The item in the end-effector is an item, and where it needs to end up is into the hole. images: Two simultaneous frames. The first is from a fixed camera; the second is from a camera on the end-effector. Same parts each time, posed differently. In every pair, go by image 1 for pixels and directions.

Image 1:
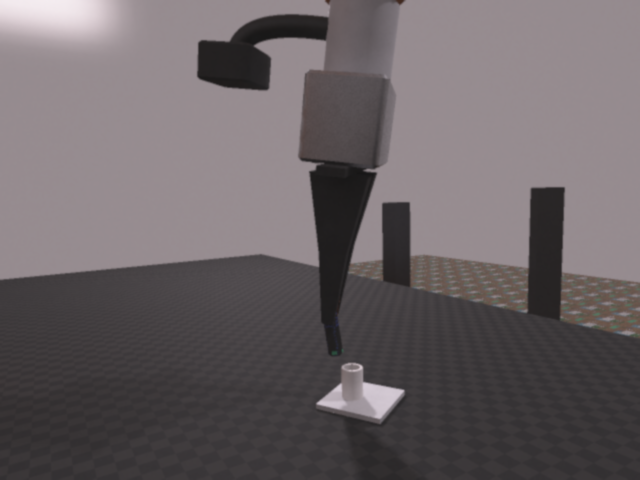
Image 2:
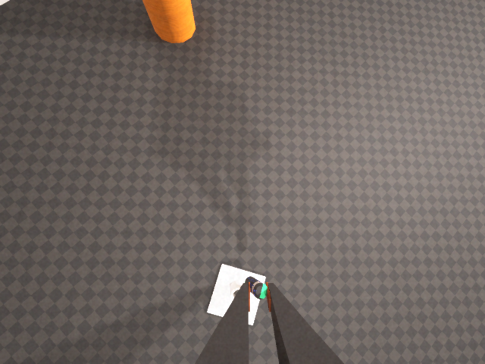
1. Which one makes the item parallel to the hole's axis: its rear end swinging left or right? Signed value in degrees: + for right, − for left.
8

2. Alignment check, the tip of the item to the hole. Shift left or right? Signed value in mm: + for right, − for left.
11.2

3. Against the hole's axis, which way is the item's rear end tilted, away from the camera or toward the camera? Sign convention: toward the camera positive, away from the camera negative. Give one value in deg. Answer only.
-7

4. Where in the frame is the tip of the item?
(336, 355)

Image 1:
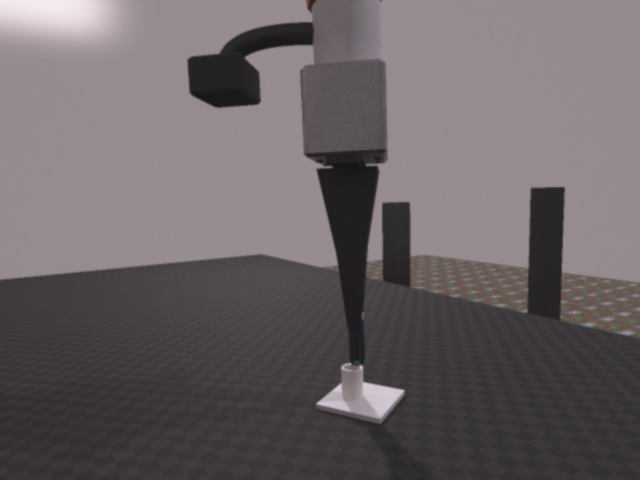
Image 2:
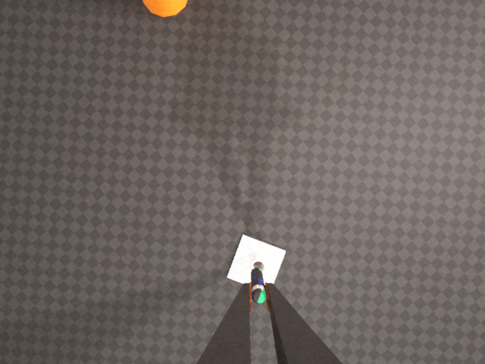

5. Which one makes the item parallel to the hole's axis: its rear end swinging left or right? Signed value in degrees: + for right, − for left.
1

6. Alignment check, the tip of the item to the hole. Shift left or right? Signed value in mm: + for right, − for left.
-3.8

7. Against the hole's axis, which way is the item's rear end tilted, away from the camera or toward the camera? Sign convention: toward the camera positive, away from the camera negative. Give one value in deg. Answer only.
0

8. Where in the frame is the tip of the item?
(357, 363)

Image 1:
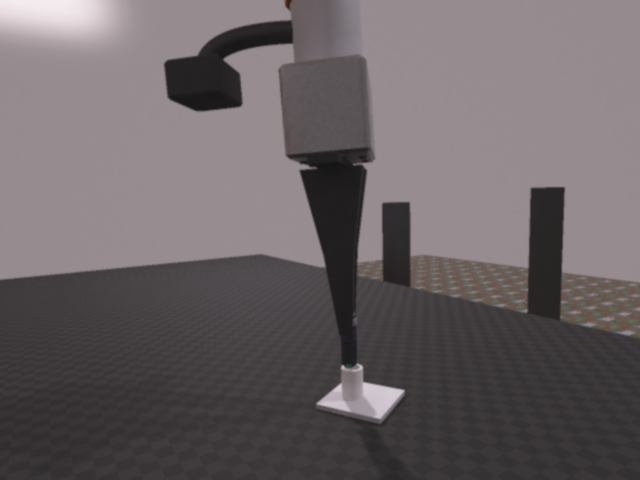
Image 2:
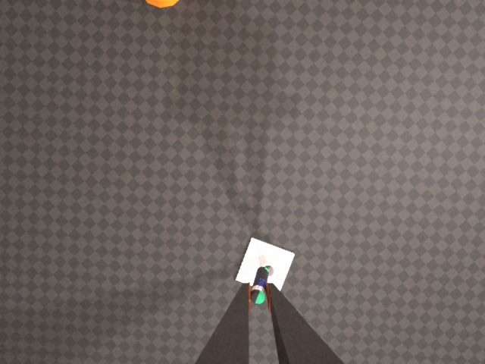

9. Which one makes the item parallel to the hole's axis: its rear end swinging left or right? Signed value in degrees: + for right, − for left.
0

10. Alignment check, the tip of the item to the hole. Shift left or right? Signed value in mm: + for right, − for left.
1.8

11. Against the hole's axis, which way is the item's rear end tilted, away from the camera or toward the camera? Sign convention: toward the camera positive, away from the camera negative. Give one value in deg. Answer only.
11

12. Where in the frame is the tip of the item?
(349, 365)

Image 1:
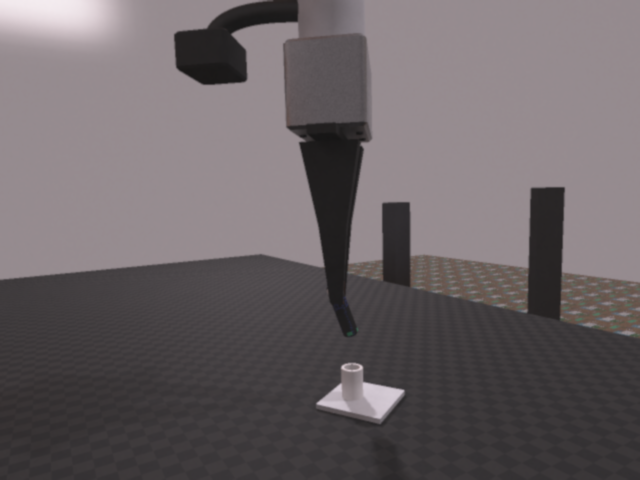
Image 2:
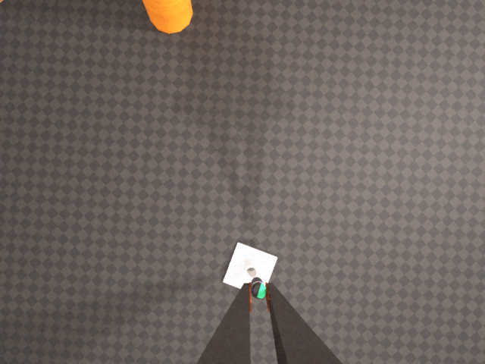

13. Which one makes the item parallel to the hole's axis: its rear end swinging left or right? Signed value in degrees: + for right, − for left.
19

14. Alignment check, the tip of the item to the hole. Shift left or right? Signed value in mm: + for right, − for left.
-0.3

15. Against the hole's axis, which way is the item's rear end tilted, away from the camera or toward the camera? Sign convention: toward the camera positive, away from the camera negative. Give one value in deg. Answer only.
-1

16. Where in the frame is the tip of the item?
(351, 335)

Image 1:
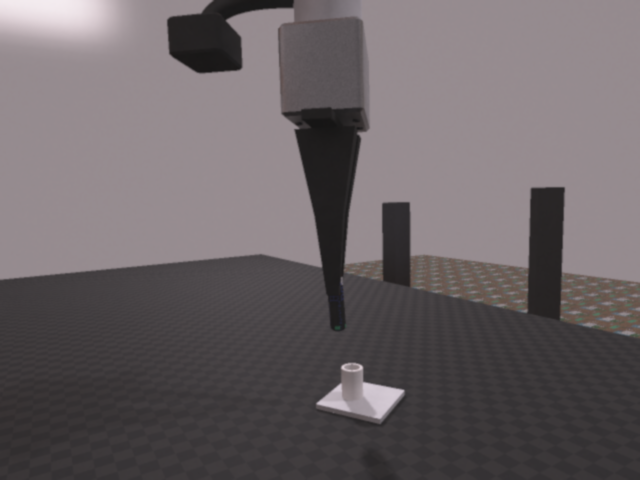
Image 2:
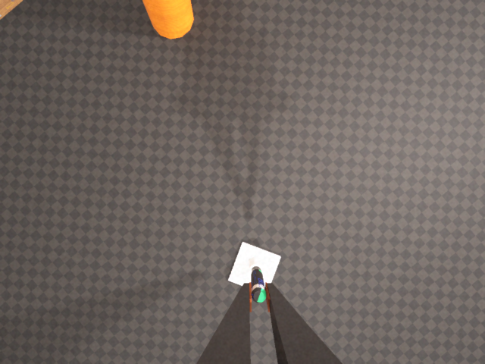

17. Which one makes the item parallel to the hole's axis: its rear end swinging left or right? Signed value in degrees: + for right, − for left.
3

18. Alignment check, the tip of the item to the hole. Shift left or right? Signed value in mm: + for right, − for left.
9.0

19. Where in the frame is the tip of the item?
(338, 329)

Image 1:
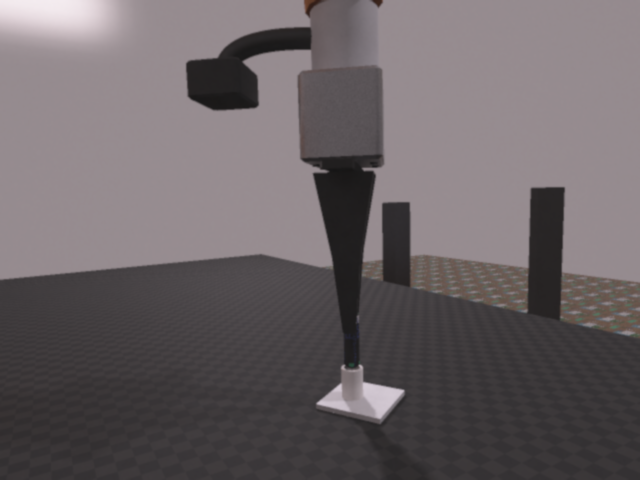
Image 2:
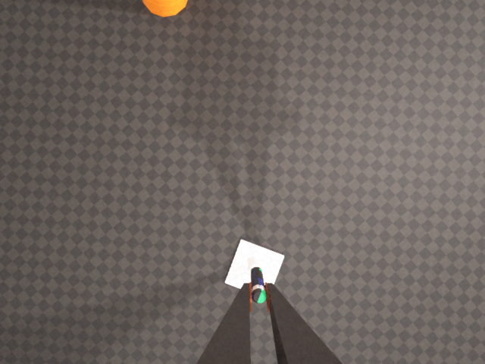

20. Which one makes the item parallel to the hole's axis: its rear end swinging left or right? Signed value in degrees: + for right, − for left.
0

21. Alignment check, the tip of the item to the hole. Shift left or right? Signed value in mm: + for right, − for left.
0.0

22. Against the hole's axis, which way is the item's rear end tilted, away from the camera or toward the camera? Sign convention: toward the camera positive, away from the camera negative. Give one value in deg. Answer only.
0

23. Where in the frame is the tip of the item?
(352, 366)
